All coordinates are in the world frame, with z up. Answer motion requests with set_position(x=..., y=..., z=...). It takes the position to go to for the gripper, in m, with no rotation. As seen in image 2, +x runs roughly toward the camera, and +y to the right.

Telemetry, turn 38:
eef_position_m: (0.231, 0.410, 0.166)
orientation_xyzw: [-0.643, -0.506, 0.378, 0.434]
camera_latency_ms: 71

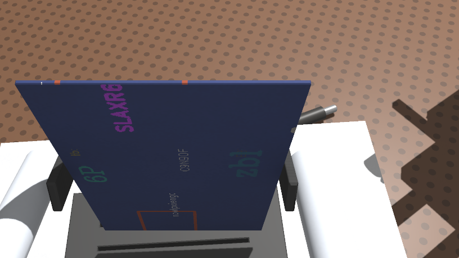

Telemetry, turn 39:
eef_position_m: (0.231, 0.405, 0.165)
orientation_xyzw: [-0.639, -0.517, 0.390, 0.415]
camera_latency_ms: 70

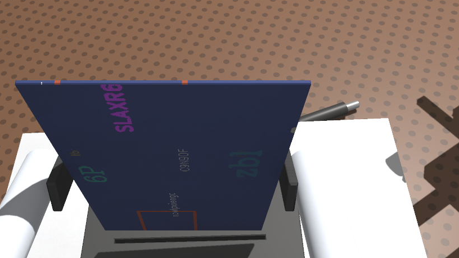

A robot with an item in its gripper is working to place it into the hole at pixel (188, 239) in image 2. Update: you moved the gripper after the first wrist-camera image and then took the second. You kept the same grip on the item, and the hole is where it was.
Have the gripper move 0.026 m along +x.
set_position(x=0.257, y=0.405, z=0.165)

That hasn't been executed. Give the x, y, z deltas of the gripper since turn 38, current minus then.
(0.000, -0.005, -0.001)
